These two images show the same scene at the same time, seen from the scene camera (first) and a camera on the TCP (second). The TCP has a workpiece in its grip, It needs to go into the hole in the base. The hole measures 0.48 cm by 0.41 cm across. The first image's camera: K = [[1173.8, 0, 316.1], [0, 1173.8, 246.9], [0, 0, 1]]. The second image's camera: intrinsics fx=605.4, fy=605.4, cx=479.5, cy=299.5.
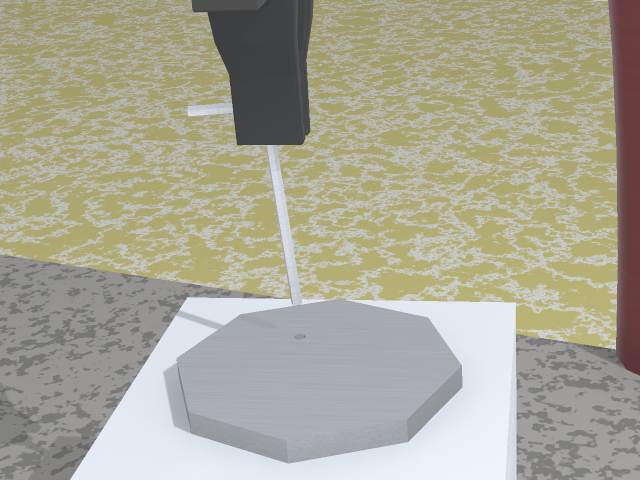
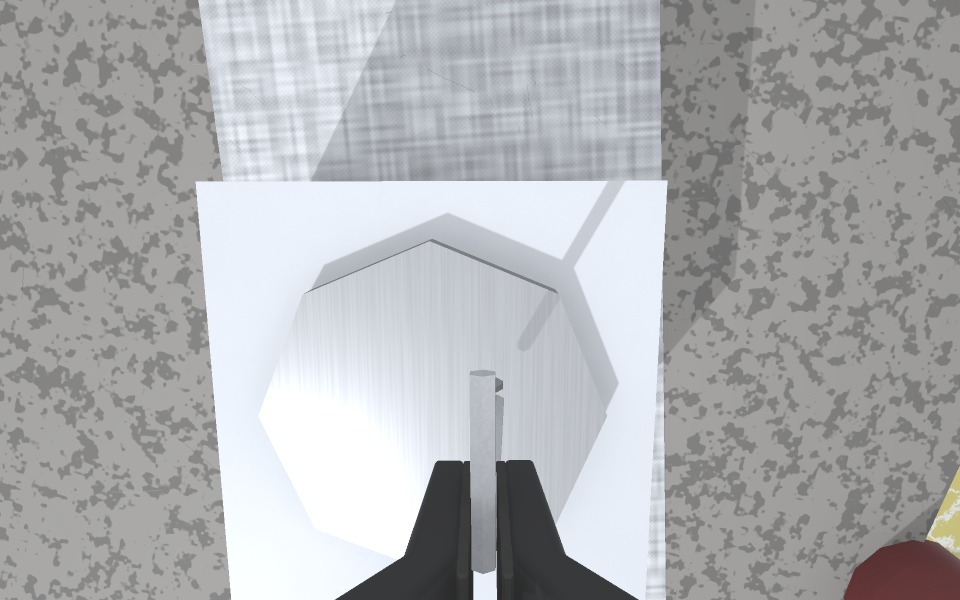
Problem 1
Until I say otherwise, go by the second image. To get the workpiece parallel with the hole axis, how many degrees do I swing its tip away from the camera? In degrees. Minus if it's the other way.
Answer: -4

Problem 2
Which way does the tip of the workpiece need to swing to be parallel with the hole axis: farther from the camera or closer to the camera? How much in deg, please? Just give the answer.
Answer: Closer, 4 deg

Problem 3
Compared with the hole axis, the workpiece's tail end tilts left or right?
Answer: Left

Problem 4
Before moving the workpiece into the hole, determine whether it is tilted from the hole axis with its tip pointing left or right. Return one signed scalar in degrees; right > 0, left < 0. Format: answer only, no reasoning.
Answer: 3
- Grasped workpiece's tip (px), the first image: (296, 303)
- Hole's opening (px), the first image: (299, 336)
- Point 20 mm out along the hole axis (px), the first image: (295, 288)
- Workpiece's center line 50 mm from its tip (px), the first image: (276, 178)
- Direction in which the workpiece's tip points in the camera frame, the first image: [0.14, 0.90, 0.42]
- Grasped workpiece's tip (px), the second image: (497, 401)
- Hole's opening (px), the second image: (496, 384)
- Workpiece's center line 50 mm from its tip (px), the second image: (490, 476)
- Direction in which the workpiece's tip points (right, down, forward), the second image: [0.05, -0.12, 0.99]
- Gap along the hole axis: 13.8 mm
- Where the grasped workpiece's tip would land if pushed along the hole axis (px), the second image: (496, 385)
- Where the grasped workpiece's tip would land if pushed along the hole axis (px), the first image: (299, 336)

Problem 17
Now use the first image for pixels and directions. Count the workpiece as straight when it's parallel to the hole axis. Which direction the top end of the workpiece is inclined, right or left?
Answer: It is inclined to the left.

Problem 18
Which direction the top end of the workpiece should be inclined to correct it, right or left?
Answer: It should be inclined to the right.
